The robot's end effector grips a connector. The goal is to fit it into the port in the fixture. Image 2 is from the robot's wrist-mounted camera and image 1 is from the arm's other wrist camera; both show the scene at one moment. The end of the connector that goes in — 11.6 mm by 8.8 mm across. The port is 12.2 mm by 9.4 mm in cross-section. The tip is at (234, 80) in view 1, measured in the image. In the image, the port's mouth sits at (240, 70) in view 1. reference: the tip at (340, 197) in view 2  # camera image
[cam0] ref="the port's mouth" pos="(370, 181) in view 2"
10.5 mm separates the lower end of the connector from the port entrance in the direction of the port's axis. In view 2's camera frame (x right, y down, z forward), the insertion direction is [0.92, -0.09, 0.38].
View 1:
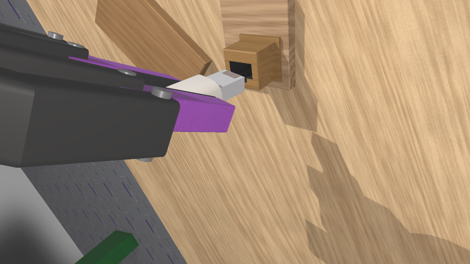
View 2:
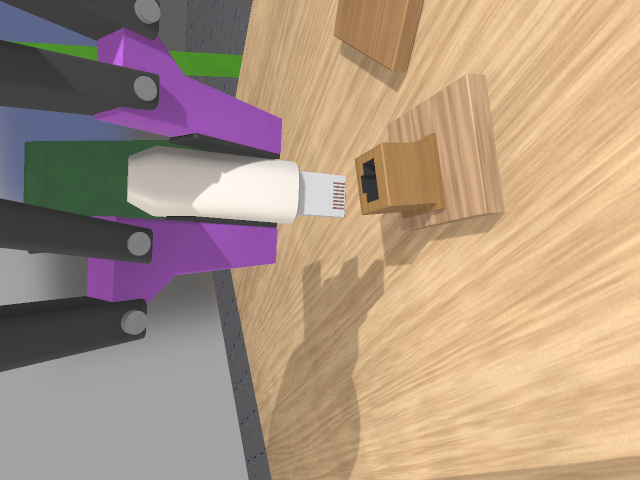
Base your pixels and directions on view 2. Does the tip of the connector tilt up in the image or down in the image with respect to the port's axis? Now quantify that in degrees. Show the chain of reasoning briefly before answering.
Tip at (340, 197)
50 mm back along its center line: (158, 181)
If it were straight, that would be at (158, 208)
The difference has a component of 27.3 px up in the image
At about 4.08 px/mm, that's 27.3 / 4.08 = 6.7 mm
Its back end leans asin(6.7 / 50) = 8° that way, so its tip points down in the image
Final answer: Down, 8 degrees

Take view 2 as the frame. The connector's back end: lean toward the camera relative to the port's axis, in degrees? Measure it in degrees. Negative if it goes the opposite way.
2

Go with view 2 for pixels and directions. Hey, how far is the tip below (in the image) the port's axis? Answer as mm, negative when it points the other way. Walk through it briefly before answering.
Tip at (340, 197), port at (370, 181)
Gap along the axis ≈ 10.5 mm
Pushed straight in, it lands at (372, 195)
Its miss has a component of 14.3 px down in the image
Scale that way ≈ 3.36 px/mm
Offset = 14.3 / 3.36 = 4.3 mm
Final answer: 4.3

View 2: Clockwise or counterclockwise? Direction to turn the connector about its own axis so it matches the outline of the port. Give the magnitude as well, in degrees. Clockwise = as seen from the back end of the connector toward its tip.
Counterclockwise, 7 degrees
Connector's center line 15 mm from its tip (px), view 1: (208, 91)
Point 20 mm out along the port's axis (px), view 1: (212, 87)
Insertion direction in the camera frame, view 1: [0.59, -0.49, 0.64]
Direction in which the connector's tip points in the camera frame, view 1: [0.69, -0.41, 0.60]
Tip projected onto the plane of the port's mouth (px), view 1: (248, 71)

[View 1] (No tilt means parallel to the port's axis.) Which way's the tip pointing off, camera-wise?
Toward the camera.
